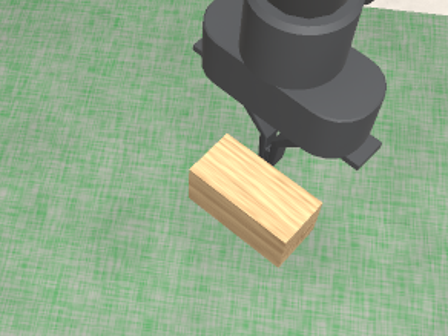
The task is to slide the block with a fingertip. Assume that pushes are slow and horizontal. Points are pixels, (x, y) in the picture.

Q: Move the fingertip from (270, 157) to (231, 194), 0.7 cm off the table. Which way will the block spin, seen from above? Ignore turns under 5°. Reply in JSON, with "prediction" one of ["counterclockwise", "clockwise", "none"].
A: {"prediction": "counterclockwise"}
